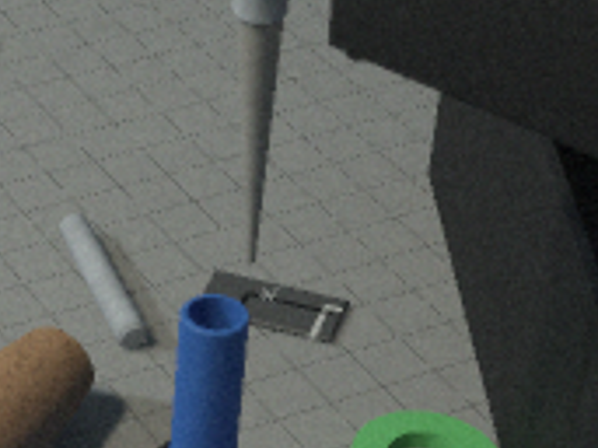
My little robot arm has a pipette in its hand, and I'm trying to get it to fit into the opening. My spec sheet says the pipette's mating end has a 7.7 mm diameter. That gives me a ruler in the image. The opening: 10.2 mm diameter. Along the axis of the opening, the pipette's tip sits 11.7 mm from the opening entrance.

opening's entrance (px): (214, 313)
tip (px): (250, 261)
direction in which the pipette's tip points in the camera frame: [0.08, 0.79, 0.61]
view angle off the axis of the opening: 54 deg
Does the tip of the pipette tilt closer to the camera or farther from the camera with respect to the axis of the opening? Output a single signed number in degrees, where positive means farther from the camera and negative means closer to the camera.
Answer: 4
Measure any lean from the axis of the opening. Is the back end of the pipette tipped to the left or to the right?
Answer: left
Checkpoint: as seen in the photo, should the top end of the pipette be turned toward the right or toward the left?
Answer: right
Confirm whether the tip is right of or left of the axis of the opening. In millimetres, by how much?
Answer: 5.6 mm right
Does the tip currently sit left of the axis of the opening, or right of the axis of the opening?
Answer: right
